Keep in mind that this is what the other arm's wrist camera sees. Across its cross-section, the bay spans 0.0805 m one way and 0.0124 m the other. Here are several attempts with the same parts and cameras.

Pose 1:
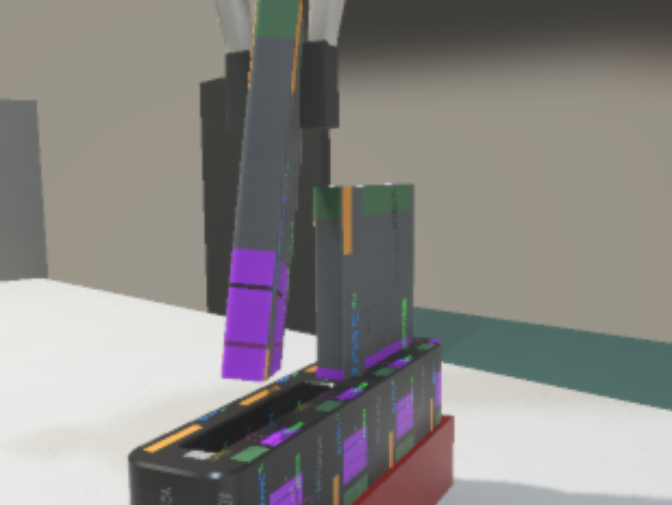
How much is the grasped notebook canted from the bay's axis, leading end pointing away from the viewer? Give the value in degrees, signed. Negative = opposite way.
-10.3
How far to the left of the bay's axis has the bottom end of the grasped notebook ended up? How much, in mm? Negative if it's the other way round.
3
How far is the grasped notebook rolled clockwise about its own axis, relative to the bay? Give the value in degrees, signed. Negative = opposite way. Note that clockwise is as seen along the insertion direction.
-24.2
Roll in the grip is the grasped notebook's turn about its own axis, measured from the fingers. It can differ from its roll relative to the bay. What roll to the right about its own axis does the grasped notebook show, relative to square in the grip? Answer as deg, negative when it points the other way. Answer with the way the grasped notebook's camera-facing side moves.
24.3
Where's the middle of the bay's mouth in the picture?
(266, 411)

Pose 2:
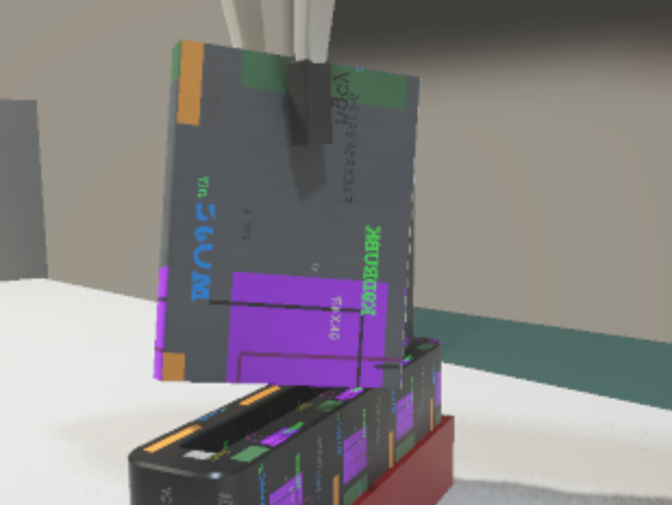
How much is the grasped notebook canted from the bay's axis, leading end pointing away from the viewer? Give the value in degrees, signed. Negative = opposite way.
-8.5
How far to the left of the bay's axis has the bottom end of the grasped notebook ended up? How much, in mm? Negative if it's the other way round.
-4
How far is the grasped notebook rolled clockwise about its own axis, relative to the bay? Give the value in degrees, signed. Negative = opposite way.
41.6
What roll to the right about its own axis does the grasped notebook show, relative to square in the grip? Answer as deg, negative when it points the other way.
-20.1
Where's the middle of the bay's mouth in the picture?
(266, 411)

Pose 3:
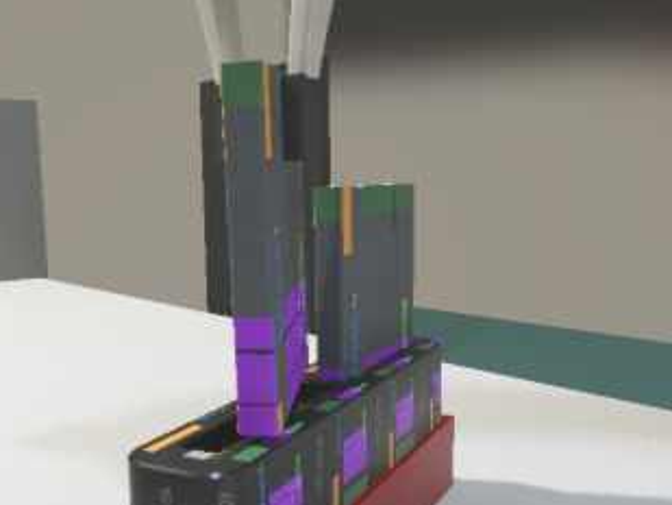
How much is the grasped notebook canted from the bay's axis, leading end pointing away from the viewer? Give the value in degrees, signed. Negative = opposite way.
2.0
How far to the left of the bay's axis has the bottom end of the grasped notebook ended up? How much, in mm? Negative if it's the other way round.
-4
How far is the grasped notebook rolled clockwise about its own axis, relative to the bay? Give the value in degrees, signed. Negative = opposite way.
-19.7
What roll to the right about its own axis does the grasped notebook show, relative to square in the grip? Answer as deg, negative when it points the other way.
30.6
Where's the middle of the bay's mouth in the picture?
(266, 411)

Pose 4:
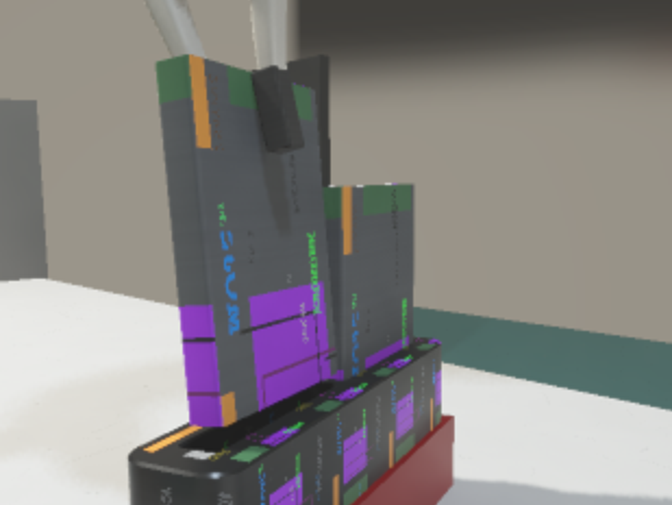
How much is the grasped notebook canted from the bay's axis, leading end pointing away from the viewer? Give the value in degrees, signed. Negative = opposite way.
-4.0
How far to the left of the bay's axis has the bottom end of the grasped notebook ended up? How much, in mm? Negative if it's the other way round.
-2
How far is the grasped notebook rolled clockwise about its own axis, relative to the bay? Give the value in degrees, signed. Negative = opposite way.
-0.6
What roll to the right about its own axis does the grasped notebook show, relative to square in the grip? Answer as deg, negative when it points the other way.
0.3
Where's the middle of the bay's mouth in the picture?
(266, 411)

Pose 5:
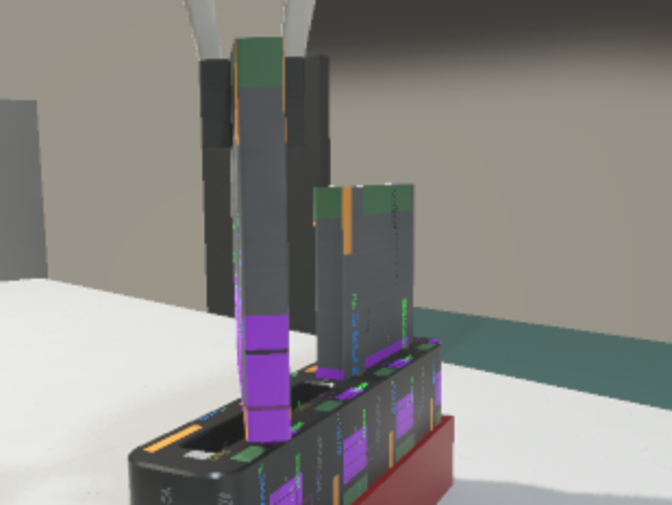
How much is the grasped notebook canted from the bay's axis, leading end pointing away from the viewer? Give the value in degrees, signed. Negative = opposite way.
3.4
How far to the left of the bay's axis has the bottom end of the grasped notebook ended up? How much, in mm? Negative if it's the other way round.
2
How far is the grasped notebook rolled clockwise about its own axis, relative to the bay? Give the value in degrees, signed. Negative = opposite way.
-32.8
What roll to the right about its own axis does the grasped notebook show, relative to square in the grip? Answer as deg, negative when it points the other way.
1.1
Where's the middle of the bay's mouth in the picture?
(266, 411)

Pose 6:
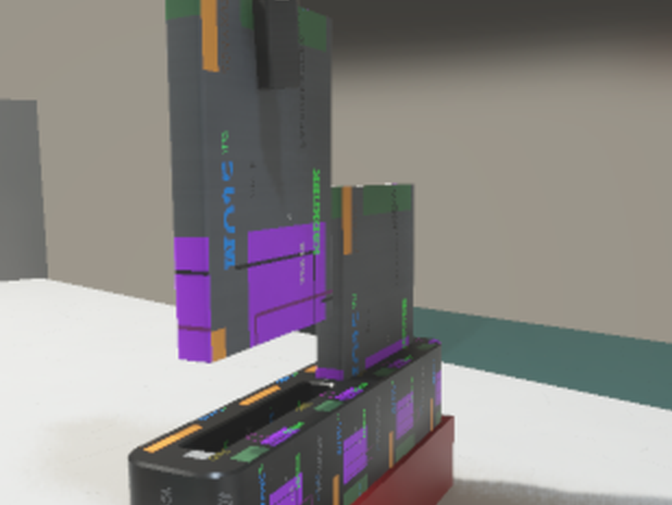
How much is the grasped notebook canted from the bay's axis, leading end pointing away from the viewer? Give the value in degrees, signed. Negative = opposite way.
0.3
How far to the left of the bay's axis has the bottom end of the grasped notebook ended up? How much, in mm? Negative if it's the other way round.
0
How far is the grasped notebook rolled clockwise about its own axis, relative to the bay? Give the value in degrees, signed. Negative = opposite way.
0.0
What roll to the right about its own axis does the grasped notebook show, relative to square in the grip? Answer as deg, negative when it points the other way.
31.7
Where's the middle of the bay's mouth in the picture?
(266, 411)

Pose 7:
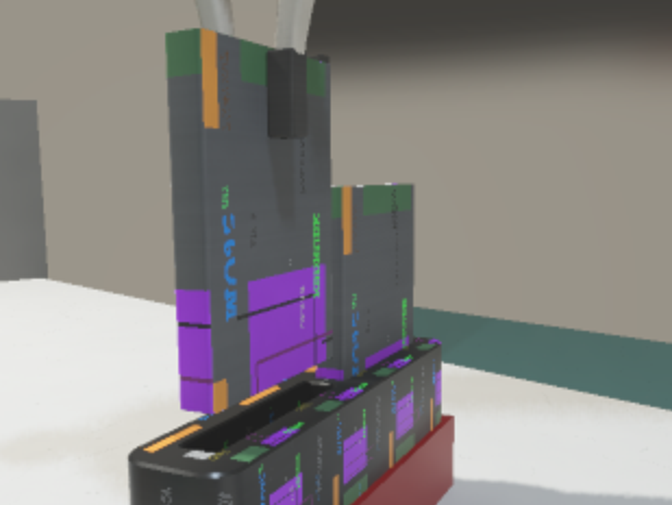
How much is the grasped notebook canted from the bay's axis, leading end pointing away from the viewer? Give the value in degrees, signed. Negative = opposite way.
0.0
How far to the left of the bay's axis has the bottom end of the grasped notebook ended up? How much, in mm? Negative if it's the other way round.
0
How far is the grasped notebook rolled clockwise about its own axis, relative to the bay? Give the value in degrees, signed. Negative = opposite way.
0.0
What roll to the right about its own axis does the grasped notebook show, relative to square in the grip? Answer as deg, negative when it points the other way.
0.0
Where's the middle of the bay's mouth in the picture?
(266, 411)

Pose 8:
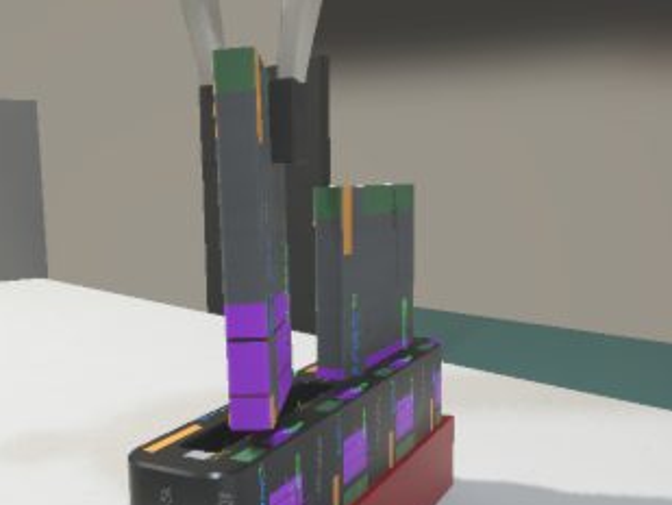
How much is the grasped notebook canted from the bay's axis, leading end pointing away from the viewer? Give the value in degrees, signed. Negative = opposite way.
-4.8
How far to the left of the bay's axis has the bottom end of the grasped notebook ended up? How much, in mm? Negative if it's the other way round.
0
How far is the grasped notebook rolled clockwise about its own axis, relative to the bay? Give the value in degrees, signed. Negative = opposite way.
-22.9
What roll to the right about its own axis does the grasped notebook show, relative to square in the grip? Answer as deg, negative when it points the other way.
21.8
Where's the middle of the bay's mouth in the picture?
(266, 411)
